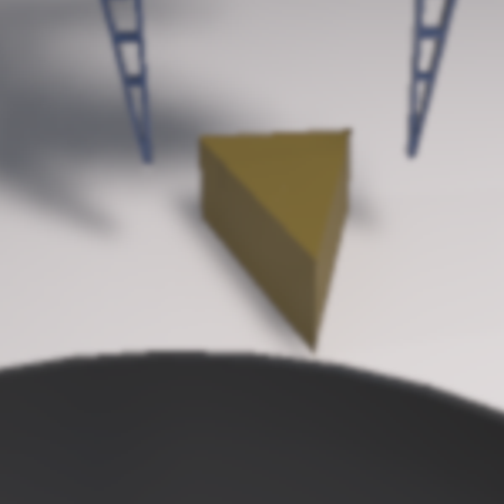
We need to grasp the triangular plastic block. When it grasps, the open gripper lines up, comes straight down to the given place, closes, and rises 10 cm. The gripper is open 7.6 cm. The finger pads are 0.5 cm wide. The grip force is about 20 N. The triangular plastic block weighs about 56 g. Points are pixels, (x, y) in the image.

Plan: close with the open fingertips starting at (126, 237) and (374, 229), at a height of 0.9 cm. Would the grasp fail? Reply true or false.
false
